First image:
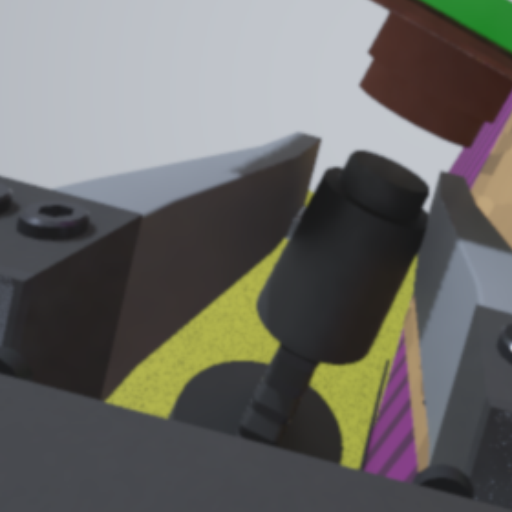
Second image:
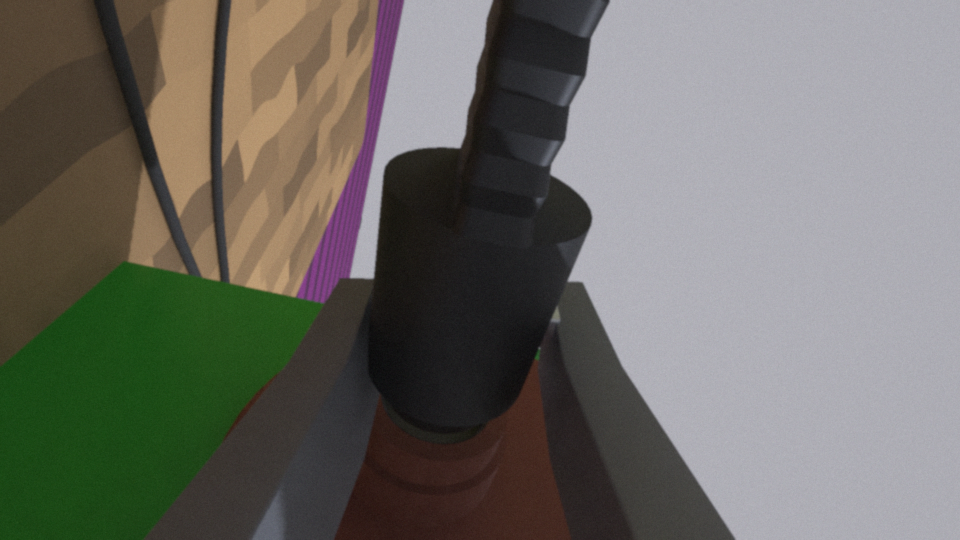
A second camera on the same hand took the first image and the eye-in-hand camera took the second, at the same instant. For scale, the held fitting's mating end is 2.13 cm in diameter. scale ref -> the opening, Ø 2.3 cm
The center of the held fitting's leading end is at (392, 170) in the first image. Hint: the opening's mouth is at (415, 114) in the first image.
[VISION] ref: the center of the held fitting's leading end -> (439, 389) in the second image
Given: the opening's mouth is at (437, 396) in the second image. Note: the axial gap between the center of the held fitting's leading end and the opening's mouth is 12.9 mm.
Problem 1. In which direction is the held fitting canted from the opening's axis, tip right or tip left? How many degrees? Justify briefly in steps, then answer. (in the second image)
Tip at (439, 389)
50 mm back along its center line: (504, 132)
If it were straight, that would be at (520, 136)
The difference has a component of 15.8 px left
At about 7.39 px/mm, that's 15.8 / 7.39 = 2.1 mm
Its rear end leans asin(2.1 / 50) = 2° that way, so its tip points right
So: Right, 2 deg

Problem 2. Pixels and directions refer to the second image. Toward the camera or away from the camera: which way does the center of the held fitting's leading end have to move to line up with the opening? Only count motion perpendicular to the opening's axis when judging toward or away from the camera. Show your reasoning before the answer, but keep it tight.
The second image: tip at (439, 389), opening at (437, 396)
The first image: tip at (392, 170), opening at (415, 114)
Let g be the gap along the axis, d the offset away from the second image's camera, and s the offset to the right in the second image
s ≈ 0.0 mm
In the second image it looks 1.3 mm out along the axis: 0.69 g + 0.72 d = 1.3
In the first image it looks 14.2 mm out along the axis: 0.99 g - 0.13 d + 0.02 s = 14.2
Solving: g = 13.0 mm, d = -10.6 mm
So: Away
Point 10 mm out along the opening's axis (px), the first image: (396, 148)
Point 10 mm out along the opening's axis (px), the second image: (447, 363)
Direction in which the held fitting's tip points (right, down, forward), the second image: [-0.22, 0.82, 0.53]
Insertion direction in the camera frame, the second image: [-0.26, 0.81, 0.52]
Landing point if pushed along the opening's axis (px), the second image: (425, 433)
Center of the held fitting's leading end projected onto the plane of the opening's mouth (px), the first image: (418, 123)

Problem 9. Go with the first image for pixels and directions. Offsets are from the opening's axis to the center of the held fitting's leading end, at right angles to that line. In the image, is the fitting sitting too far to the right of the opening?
Yes
